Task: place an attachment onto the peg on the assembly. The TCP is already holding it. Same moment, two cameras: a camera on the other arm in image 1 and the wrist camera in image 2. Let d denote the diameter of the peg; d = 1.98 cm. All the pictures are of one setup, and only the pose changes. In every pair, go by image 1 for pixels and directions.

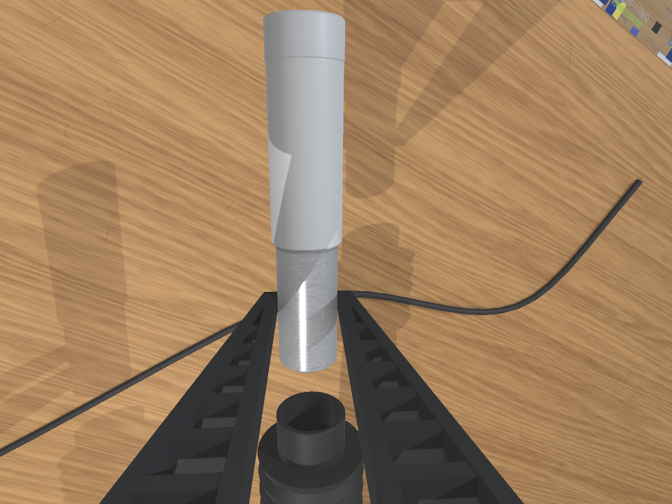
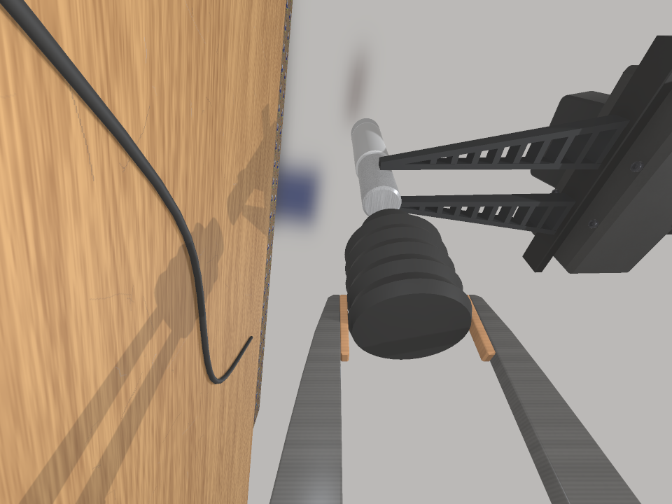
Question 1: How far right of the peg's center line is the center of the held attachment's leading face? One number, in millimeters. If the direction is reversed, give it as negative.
1
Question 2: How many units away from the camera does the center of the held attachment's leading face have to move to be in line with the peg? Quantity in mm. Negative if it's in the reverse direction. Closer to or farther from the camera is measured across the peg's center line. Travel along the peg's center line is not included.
0
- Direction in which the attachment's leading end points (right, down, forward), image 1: [0.01, -0.96, -0.29]

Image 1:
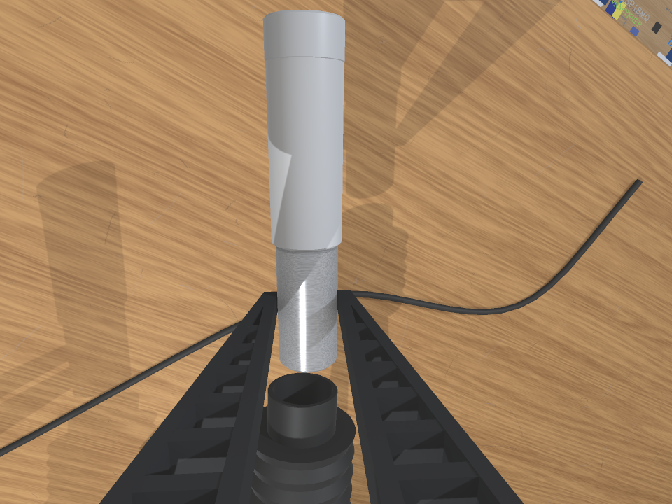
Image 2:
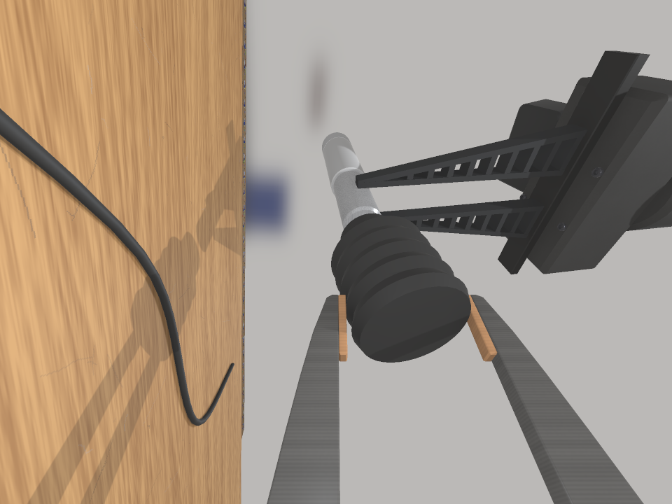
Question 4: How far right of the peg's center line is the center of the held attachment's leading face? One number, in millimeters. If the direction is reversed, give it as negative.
-2
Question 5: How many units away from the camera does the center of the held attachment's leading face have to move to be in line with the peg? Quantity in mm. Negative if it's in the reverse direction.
-1
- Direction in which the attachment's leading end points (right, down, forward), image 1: [0.05, -0.98, -0.20]

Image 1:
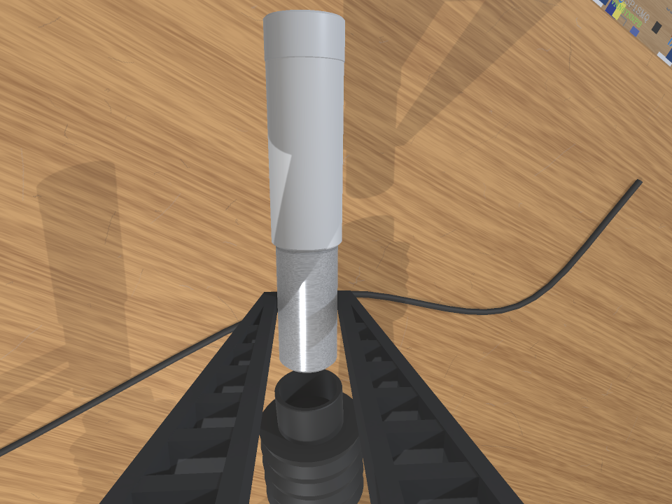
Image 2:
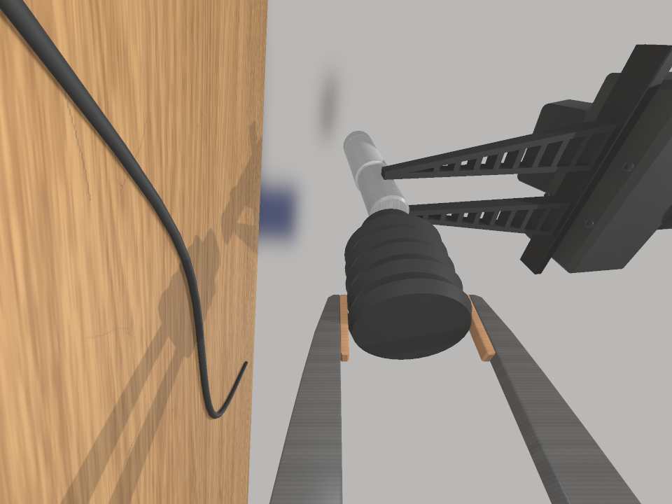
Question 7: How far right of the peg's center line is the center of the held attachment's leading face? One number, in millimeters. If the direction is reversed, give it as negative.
0
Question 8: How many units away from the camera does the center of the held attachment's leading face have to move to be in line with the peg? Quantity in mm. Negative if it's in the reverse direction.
-5
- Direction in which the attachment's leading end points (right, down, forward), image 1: [-0.03, -0.93, -0.37]

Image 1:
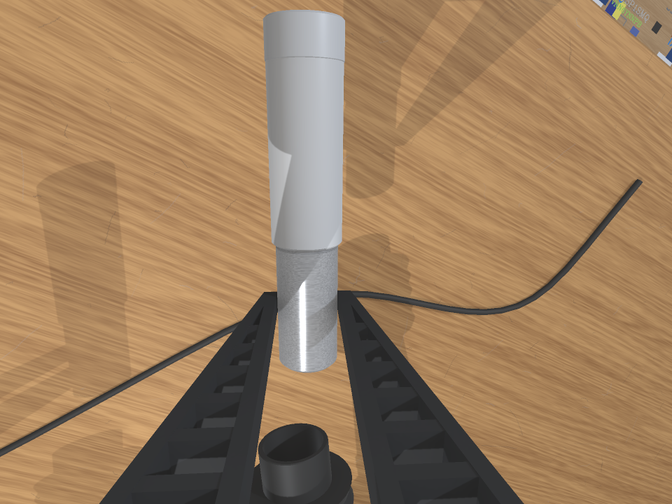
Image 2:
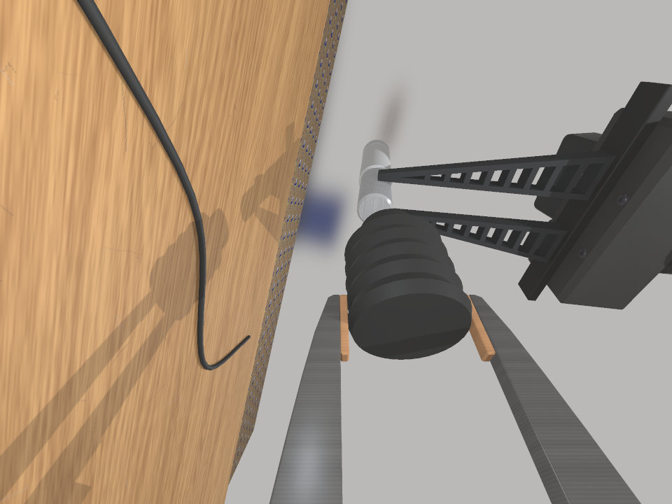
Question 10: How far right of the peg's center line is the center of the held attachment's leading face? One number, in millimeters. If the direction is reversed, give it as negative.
-6
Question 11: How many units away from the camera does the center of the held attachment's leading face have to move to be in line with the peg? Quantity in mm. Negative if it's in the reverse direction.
5
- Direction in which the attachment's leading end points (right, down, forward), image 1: [-0.08, -0.98, -0.17]

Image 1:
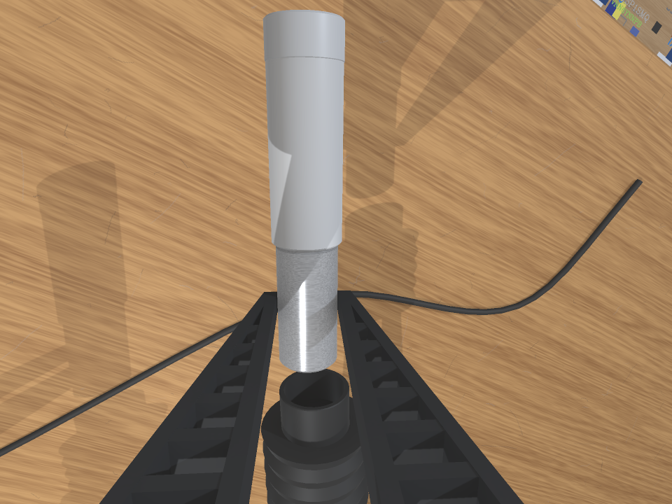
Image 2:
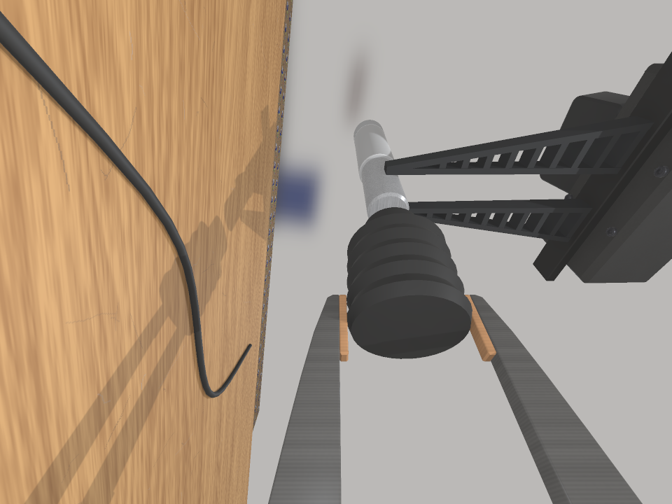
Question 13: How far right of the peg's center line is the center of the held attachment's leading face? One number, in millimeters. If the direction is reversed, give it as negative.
2
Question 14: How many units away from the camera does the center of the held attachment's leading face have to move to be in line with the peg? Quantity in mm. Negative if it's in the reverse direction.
0
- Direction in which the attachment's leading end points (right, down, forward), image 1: [-0.01, -0.95, -0.32]
